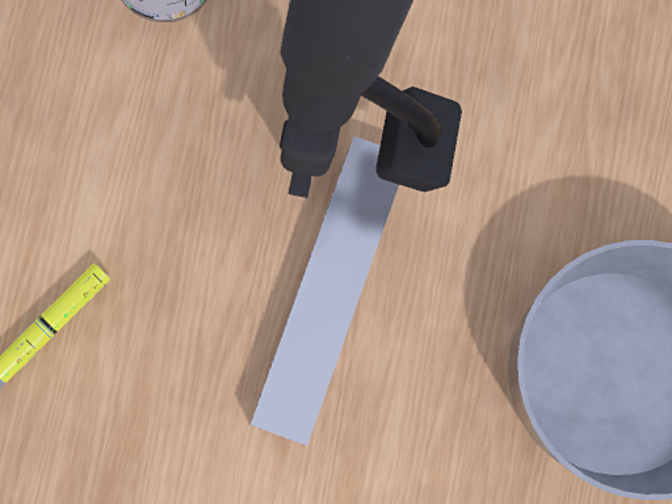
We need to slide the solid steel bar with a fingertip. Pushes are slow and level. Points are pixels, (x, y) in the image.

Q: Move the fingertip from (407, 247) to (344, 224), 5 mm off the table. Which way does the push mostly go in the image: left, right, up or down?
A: left

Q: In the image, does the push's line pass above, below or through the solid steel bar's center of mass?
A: Above it

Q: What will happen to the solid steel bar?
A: It slides, and turns counterclockwise by about 20° (seen from above).
